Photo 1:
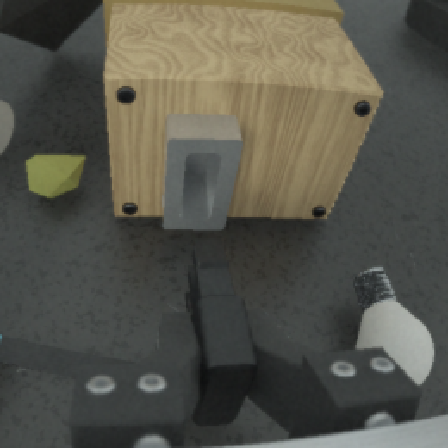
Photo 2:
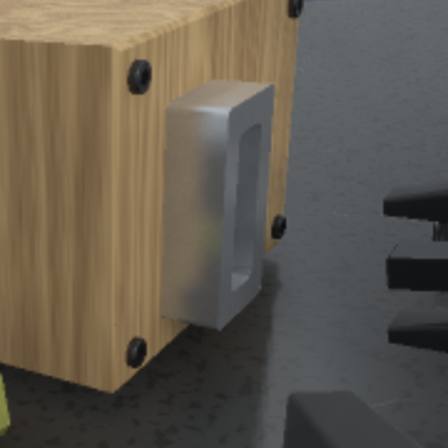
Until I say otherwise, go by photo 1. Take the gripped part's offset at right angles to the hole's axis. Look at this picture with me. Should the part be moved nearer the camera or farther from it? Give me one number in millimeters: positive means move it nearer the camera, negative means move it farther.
+5.4 mm
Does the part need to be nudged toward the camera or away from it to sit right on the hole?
Toward it
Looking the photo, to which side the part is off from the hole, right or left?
Left
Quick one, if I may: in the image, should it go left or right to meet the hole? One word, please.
right
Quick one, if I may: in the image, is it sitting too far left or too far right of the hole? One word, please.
left
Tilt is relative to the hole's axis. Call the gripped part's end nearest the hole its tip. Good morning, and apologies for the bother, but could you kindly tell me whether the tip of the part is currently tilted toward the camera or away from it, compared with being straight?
Away
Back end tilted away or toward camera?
toward
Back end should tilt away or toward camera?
away
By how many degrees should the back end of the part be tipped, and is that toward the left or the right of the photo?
3.6°, toward the left.
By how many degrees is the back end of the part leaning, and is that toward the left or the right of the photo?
3.6°, toward the right.
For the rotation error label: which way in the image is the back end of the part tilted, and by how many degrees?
Right, 3.6°
